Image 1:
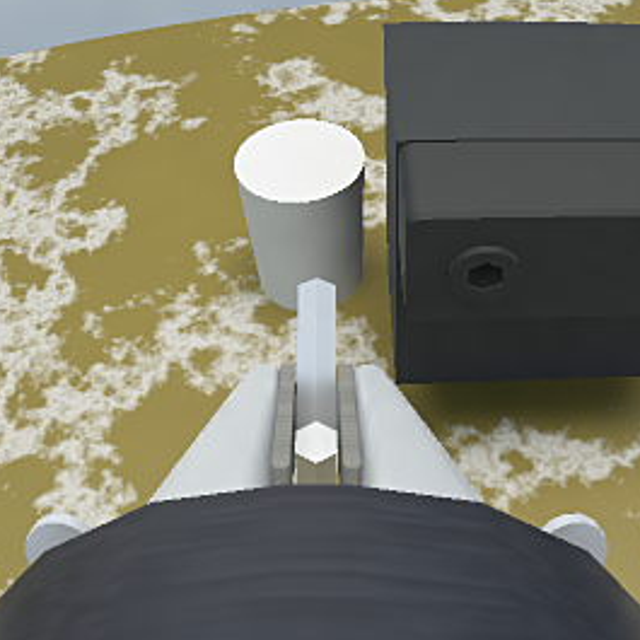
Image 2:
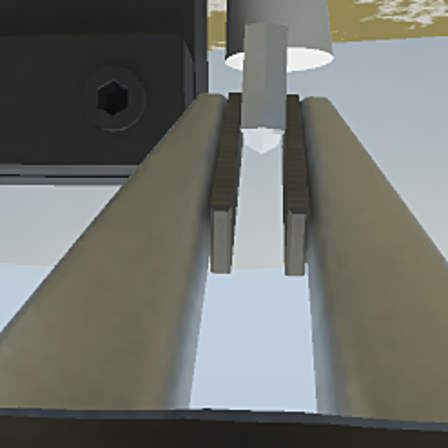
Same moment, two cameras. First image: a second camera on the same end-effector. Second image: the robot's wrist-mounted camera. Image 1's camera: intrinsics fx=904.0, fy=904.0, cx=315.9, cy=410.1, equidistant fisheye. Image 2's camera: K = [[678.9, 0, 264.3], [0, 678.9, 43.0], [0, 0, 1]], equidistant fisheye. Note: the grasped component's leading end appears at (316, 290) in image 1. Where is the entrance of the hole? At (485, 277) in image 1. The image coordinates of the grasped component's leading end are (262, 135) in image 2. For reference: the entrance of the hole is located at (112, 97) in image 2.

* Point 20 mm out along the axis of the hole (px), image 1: (498, 361)
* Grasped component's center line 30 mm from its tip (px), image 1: (316, 437)
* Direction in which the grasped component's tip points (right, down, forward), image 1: [0.00, -0.83, 0.56]
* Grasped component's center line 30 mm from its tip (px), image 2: (263, 110)
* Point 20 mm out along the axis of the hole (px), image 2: (90, 79)
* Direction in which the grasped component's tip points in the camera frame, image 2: [-0.01, 0.26, 0.97]
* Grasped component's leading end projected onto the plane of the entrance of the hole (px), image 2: (261, 141)
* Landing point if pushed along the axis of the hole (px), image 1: (316, 246)
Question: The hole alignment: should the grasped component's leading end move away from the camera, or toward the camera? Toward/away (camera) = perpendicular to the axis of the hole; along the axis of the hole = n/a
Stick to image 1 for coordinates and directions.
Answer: Away
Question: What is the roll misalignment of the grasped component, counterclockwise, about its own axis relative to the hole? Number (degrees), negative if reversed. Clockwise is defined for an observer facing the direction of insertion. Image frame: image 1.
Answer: -4
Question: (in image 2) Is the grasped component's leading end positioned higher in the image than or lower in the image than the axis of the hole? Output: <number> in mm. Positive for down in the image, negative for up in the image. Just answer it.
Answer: 9.0
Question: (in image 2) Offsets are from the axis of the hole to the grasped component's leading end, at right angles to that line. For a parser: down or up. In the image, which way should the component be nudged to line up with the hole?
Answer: up
